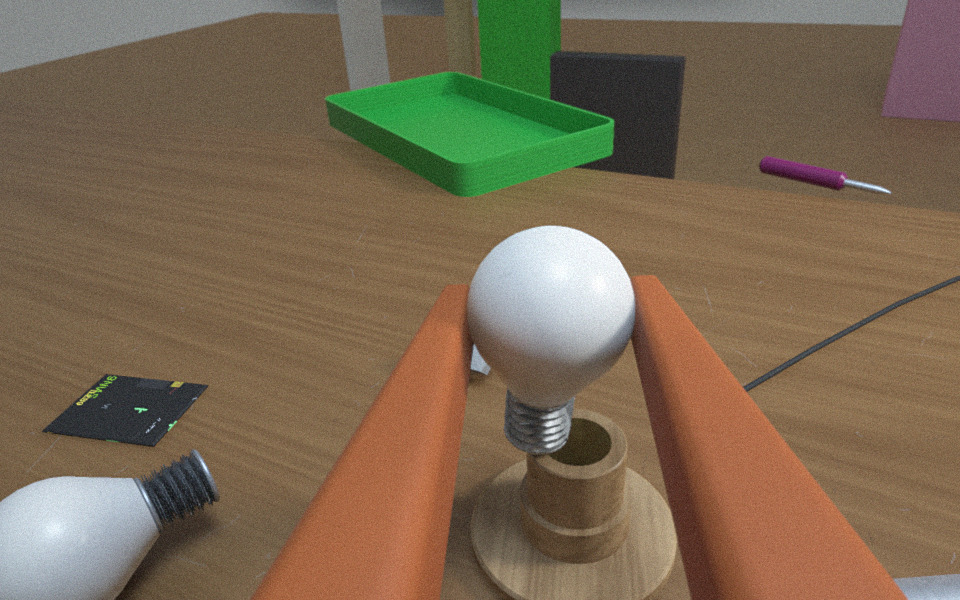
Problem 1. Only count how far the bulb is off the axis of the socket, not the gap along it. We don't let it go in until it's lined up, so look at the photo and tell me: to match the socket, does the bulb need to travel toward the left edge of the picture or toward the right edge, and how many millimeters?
Toward the right edge, 10.2 mm
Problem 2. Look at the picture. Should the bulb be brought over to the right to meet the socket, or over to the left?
right
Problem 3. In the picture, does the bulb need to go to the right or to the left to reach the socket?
It needs to go to the right.
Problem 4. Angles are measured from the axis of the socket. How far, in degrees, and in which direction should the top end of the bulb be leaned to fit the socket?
5.5° to the left
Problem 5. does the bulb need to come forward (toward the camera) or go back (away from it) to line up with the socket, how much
forward, 0.9 mm
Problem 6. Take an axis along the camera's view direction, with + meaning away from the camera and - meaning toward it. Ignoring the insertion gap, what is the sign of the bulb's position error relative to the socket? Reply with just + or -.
+
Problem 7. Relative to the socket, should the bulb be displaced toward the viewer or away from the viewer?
Toward the viewer
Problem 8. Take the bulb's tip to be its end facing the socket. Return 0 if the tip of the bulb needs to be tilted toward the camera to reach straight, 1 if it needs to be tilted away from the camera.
0
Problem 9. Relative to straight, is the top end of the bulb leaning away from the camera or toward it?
It leans 4.3 degrees toward the camera.
